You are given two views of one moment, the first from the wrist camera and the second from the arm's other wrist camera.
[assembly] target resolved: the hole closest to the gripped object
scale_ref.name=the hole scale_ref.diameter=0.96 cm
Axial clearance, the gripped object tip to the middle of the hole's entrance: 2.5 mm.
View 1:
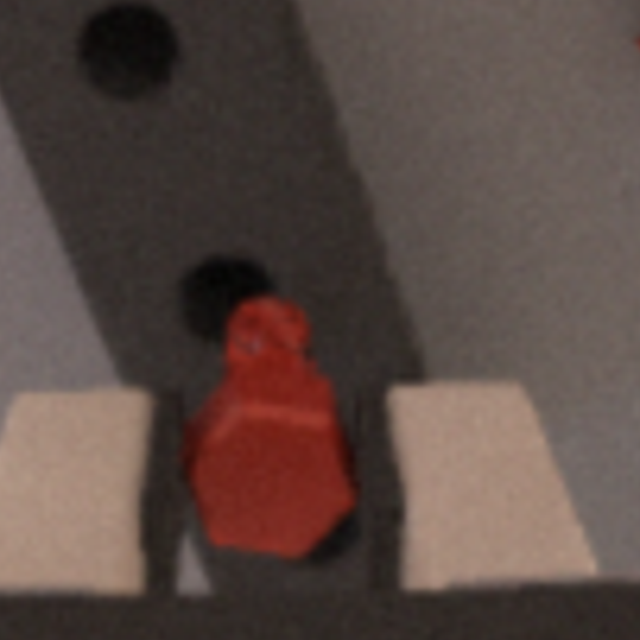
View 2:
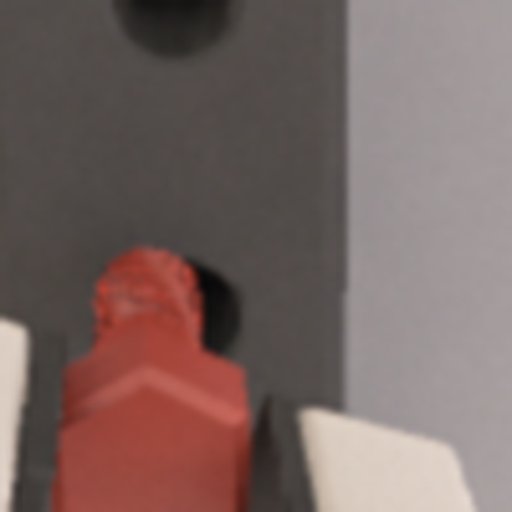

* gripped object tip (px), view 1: [268, 334]
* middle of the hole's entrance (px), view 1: [228, 304]
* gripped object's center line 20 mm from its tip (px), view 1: [270, 423]
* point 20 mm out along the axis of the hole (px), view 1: [223, 387]
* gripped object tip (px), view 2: [145, 292]
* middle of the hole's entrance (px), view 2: [182, 319]
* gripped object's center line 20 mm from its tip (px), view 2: [147, 400]
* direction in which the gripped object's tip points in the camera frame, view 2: [0.03, -0.29, 0.96]
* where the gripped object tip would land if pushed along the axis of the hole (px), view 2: [145, 281]
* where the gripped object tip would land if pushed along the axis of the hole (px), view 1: [268, 325]
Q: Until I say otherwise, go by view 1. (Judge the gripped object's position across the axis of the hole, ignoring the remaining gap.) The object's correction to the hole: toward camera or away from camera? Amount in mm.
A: Toward camera, 2.1 mm.
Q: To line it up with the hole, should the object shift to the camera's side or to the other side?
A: the camera's side
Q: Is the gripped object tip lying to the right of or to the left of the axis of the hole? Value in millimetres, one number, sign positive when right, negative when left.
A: 3.9
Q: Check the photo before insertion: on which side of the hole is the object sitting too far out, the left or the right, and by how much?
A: The right, 3.9 mm
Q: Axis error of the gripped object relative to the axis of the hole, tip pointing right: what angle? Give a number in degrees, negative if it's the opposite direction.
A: 0
